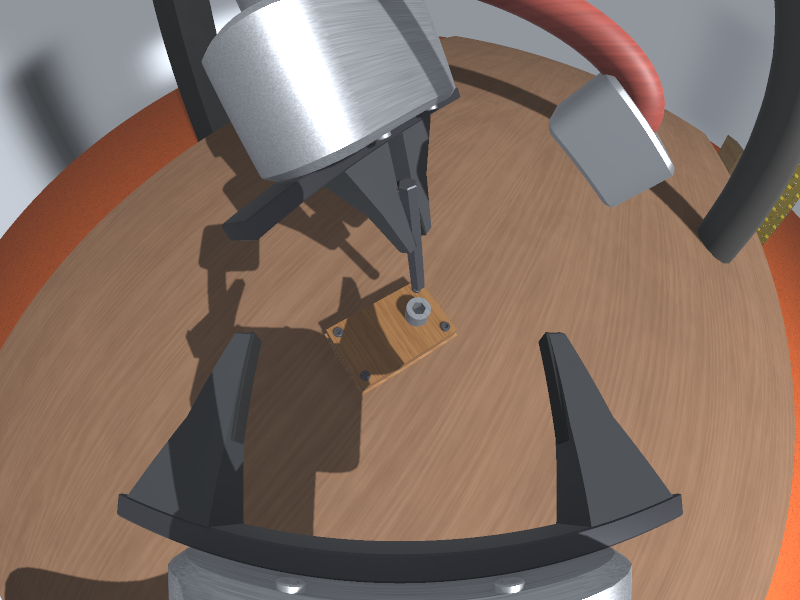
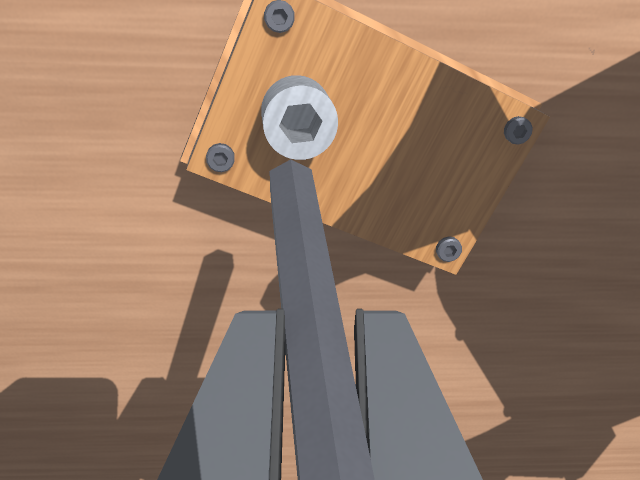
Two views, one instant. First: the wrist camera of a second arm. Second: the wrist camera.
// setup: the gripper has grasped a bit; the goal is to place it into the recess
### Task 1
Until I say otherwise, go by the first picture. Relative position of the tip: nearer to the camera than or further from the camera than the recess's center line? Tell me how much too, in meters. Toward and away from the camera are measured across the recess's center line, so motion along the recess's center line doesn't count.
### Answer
Further, 0.0046 m
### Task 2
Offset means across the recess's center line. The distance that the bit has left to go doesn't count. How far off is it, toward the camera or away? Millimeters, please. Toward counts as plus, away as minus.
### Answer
-4.6 mm
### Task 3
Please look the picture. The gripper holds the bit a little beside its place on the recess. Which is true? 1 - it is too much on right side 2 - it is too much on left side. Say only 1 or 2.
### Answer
2
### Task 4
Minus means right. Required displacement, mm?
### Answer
-3.9 mm
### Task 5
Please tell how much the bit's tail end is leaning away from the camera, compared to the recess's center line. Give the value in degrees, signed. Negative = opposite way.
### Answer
3
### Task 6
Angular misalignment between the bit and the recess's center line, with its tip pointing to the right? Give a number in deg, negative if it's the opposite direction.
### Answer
12
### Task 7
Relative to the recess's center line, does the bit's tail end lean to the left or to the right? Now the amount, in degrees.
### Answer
Left, 12°
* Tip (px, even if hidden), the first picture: (418, 285)
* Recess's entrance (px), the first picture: (418, 308)
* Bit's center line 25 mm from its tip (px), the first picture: (415, 254)
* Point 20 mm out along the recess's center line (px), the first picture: (423, 292)
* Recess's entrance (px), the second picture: (300, 123)
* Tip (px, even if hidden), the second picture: (290, 179)
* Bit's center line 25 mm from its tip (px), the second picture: (304, 272)
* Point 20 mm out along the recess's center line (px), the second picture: (311, 154)
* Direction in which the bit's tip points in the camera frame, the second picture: [-0.11, -0.59, 0.80]
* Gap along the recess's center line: 0.0176 m
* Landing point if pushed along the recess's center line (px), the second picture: (283, 149)
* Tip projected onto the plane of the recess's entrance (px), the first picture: (414, 299)
